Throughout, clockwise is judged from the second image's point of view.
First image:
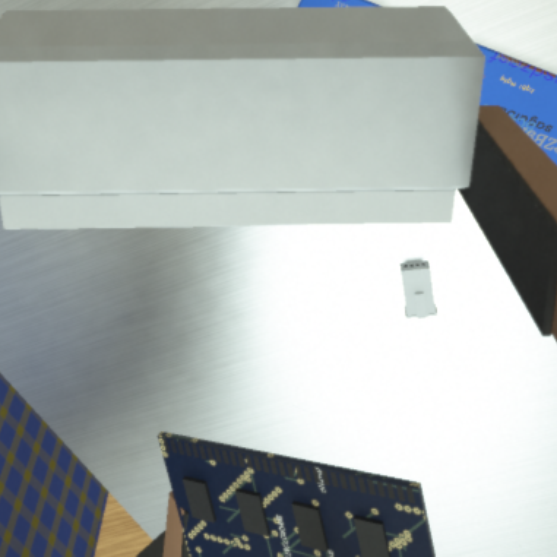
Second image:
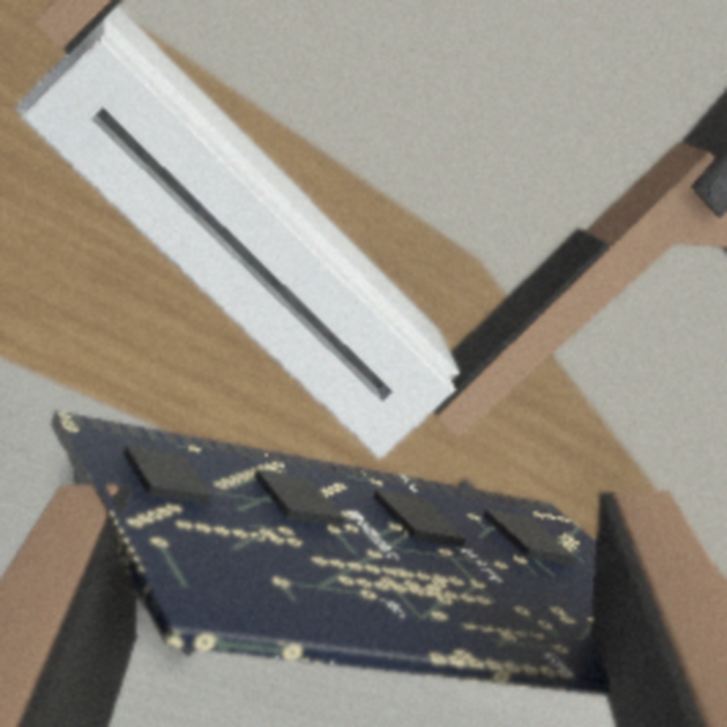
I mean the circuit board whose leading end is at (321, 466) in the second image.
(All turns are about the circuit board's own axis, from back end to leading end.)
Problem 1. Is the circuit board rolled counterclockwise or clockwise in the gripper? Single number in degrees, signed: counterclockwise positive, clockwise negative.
-19
